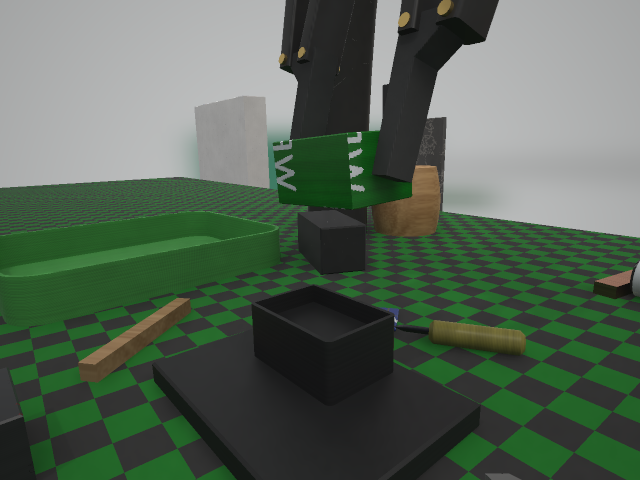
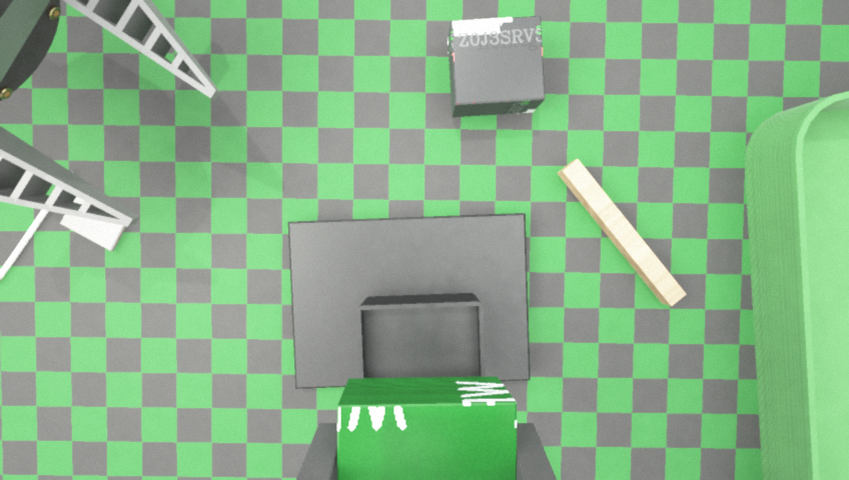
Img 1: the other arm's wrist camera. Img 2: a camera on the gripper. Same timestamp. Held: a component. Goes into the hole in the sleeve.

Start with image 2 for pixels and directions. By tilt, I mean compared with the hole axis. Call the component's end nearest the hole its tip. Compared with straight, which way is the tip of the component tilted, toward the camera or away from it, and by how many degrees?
Away from the camera, 3°
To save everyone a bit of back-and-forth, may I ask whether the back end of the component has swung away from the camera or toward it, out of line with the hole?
Toward
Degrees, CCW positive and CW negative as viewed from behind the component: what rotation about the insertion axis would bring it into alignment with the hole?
2°
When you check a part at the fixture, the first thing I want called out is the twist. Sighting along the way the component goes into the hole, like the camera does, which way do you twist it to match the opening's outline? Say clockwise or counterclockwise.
counterclockwise
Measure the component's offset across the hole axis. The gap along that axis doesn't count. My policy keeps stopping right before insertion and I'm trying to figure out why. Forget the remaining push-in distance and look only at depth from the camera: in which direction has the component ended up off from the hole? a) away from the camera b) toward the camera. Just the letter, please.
a
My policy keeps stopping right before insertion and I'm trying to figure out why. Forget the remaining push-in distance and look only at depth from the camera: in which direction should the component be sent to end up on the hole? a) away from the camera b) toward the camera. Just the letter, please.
b
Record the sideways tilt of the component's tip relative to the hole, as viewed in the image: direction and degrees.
Left, 3°
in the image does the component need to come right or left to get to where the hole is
left
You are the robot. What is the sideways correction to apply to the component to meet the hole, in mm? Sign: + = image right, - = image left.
-1.1 mm
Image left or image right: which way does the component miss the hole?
Image right
